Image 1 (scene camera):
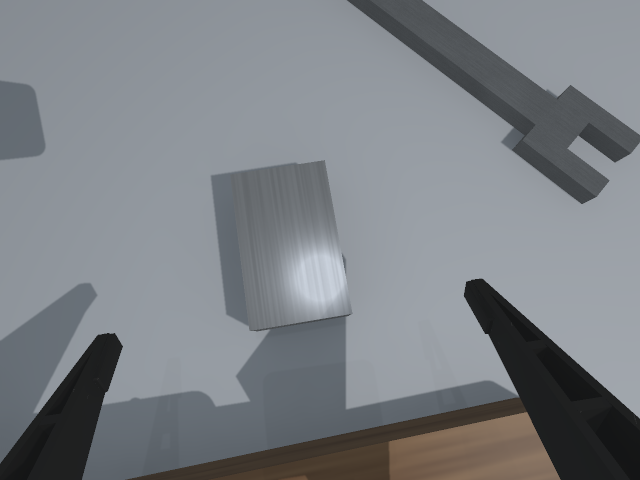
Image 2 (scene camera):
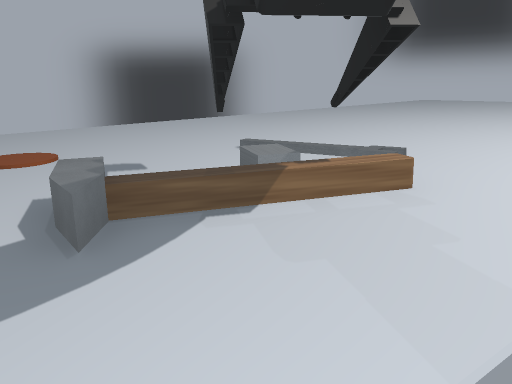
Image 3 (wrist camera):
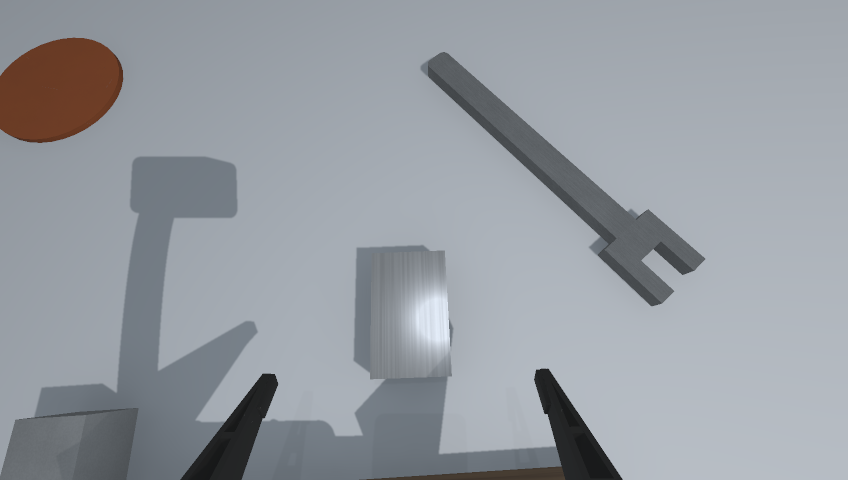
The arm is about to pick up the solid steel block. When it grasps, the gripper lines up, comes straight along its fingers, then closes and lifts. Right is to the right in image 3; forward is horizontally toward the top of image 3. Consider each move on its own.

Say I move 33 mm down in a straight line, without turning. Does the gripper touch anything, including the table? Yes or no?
No

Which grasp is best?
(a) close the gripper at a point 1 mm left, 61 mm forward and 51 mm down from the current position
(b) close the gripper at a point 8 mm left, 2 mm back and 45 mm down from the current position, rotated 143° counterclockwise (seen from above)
(a)

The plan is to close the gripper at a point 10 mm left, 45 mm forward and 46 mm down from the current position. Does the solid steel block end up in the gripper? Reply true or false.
true

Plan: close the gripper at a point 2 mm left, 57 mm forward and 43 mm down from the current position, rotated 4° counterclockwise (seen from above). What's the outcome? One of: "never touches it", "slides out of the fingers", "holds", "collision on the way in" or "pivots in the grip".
holds

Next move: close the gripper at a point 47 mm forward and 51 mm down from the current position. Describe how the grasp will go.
It's held firmly, and lifts cleanly.

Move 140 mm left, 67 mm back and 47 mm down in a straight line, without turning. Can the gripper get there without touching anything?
No

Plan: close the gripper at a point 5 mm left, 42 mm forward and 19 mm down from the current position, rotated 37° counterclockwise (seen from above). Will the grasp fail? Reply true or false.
true

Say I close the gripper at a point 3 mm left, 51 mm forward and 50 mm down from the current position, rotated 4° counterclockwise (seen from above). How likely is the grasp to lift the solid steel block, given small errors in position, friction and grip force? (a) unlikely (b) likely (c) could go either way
b

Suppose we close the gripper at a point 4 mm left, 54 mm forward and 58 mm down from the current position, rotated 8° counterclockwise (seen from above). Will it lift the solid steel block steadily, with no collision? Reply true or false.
true

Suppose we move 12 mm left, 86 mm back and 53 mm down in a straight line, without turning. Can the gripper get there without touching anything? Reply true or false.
false

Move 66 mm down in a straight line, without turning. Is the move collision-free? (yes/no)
no
